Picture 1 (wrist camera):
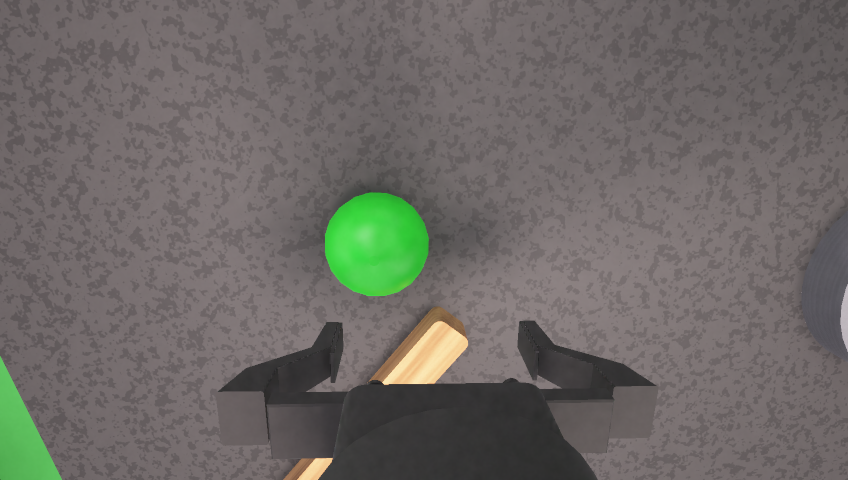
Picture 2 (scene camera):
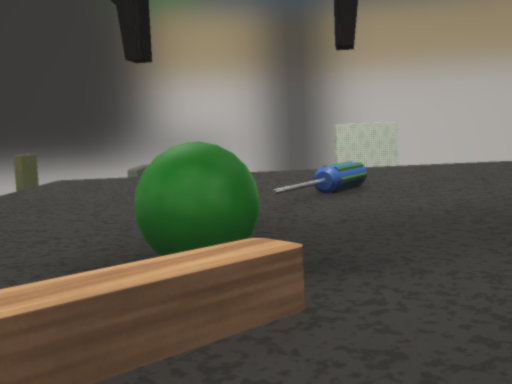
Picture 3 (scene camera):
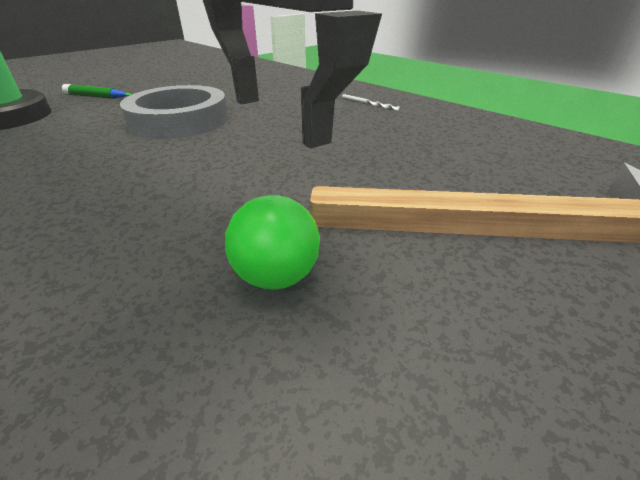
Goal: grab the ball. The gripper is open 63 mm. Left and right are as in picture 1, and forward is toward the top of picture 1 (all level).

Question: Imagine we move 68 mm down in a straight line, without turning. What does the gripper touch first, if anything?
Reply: The ball
